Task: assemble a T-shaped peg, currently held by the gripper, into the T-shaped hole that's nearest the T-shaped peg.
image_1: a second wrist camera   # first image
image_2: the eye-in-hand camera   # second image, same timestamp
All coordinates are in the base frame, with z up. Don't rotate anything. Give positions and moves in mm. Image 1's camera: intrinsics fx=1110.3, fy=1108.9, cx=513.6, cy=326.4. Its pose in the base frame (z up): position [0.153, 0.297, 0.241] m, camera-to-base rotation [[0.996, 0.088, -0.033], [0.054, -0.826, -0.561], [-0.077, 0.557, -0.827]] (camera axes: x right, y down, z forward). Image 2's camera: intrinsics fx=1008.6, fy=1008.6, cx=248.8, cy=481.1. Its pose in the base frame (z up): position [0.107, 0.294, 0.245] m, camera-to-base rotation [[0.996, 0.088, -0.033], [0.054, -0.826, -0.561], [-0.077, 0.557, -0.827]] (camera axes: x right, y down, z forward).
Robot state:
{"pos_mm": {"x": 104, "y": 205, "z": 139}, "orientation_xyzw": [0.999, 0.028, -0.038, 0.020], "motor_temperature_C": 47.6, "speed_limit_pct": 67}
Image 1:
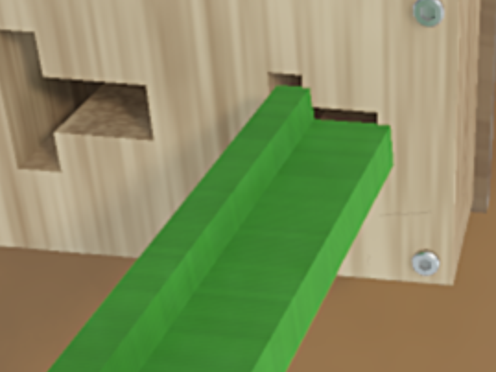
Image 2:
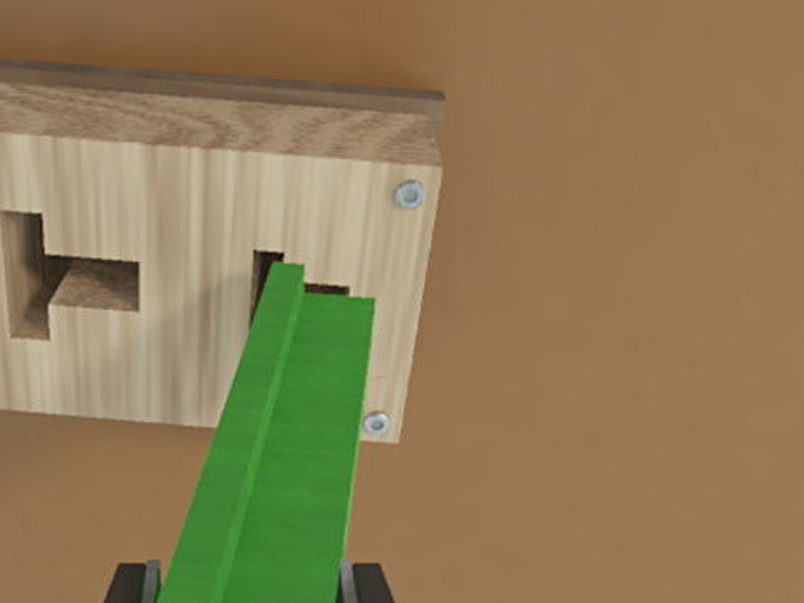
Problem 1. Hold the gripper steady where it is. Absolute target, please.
{"x": 104, "y": 205, "z": 139}
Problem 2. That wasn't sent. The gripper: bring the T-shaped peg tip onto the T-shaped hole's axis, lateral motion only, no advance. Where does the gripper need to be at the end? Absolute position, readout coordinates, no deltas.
{"x": 99, "y": 202, "z": 139}
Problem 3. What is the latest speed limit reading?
67%
